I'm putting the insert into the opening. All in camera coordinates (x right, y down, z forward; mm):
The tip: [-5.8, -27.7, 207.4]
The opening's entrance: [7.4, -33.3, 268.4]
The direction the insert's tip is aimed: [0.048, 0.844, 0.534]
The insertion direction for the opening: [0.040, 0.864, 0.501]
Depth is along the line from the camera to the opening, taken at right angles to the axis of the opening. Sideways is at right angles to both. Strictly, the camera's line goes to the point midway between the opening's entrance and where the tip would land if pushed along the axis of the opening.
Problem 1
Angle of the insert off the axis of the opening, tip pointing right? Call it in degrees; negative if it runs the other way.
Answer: 0.5

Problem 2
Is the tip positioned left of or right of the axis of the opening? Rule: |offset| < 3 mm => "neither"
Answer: Left

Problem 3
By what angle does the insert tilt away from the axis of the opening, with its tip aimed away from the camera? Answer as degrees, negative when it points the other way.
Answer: 2.2

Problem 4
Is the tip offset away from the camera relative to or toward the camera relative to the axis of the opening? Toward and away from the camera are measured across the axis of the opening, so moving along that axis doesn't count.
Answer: Toward
